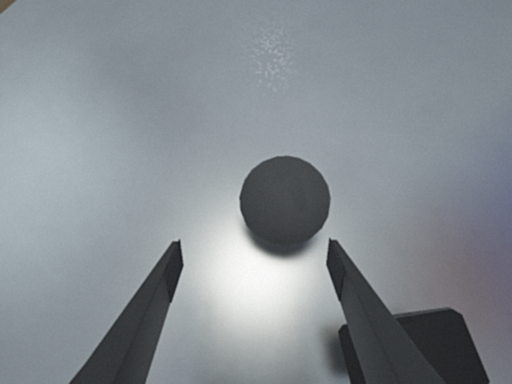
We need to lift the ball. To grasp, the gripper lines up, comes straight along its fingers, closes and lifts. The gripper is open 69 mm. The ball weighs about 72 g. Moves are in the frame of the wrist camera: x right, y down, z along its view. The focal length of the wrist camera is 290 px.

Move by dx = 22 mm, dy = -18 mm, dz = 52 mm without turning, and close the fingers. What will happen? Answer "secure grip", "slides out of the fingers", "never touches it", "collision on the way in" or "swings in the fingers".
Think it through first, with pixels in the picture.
Open fingertips: (235, 207) and (340, 206)
Their height above the table: 36 mm
Way in: clear.
The fingers overlap it by 22 mm from their tips.
Width at the pads: 57 mm
Once gripped, the pads press on it about 20° from head-on.
Weight: about 72 g
Center of mass: (284, 201)
The pads can hold that.
Answer: secure grip

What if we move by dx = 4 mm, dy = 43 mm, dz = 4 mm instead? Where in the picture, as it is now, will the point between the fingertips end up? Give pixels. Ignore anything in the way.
(262, 336)

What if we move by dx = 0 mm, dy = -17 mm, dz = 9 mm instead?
(254, 215)

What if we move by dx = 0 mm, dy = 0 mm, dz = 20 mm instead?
(255, 244)

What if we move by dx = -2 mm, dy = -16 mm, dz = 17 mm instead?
(251, 215)
